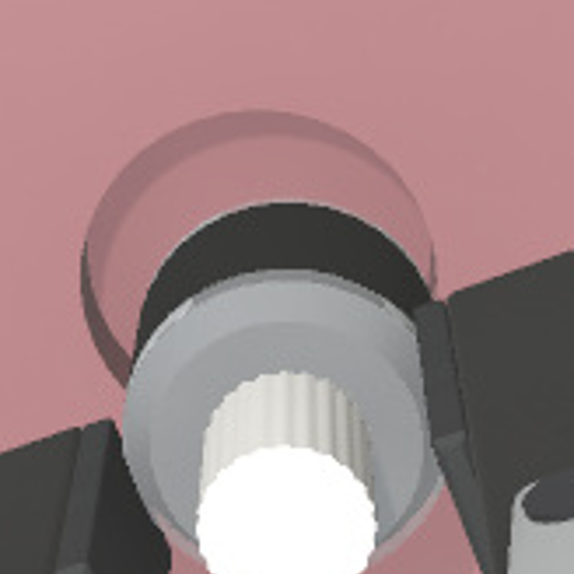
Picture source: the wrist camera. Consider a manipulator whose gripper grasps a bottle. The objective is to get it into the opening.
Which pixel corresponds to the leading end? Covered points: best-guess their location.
[288, 331]

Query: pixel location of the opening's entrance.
[258, 283]

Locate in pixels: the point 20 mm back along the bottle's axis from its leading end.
[287, 439]

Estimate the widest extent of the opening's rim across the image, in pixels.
356

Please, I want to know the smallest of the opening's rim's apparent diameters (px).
335

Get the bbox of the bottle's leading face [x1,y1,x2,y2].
[168, 217, 408, 442]

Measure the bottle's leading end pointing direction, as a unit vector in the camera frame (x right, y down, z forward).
[0.00, -0.37, 0.93]

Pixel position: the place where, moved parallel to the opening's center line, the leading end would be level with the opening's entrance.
[288, 290]

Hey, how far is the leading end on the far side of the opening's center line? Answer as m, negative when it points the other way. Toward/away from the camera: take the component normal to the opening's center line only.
0.001

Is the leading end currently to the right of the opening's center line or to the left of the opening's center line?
Right

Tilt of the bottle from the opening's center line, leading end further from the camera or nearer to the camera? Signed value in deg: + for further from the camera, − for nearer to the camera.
0
